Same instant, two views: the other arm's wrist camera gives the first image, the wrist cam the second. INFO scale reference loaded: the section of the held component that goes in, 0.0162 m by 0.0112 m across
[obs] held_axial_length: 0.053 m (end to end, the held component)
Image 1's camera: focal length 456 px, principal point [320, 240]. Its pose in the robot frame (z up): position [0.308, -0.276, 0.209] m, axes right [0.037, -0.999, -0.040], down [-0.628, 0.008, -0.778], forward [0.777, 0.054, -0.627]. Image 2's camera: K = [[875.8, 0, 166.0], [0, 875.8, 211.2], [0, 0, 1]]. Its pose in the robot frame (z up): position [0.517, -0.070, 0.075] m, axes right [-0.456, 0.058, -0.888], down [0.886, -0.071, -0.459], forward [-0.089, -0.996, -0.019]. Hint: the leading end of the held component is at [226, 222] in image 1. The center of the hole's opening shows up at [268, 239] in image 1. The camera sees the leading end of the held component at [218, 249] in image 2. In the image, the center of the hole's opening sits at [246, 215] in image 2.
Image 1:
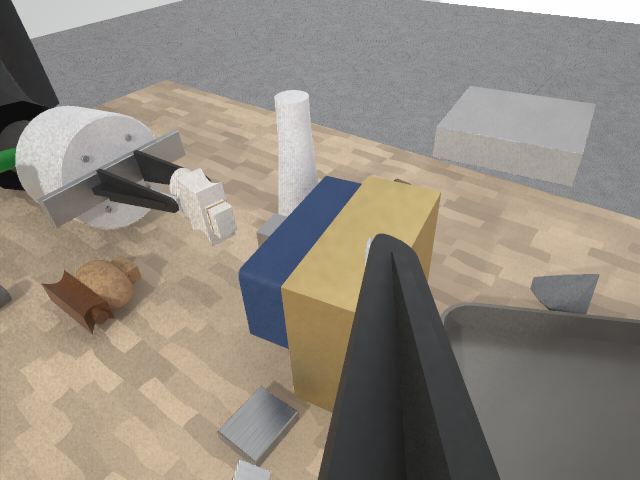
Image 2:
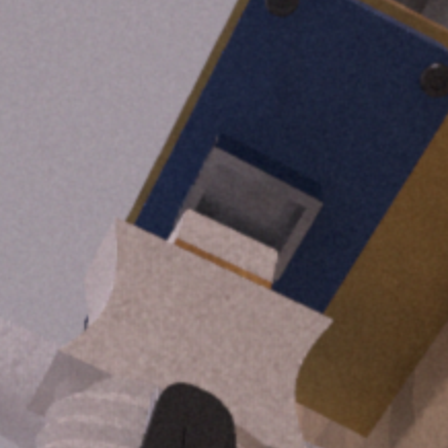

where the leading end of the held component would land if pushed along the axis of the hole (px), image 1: [266, 234]

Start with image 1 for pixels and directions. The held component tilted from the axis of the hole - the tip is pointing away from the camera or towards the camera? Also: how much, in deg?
21° towards

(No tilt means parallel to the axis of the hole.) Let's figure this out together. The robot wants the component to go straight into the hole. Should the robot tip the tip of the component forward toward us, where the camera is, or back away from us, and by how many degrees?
Back away from us, 21 degrees.

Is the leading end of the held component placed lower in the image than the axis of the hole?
no

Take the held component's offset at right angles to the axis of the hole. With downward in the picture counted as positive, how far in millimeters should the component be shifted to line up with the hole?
+2.4 mm
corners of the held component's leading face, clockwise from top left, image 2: [189, 209], [275, 250], [246, 288], [164, 249]

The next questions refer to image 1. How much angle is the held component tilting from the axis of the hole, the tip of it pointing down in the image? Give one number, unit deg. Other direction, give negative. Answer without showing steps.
13

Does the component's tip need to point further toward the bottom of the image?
No
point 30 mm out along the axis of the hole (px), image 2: [237, 273]

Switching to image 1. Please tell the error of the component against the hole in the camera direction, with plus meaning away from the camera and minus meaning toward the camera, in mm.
-3.2 mm

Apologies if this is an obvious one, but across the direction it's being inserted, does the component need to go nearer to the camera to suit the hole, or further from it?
further
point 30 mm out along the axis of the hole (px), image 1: [222, 226]
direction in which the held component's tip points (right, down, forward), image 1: [0.62, 0.41, -0.66]
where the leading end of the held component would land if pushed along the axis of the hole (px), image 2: [229, 202]
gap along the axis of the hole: 26.0 mm
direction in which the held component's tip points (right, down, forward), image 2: [0.24, -0.65, 0.72]

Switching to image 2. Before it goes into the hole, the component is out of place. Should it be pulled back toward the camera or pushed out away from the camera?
Pushed out

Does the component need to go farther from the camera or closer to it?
Farther from the camera, by 1.8 mm.
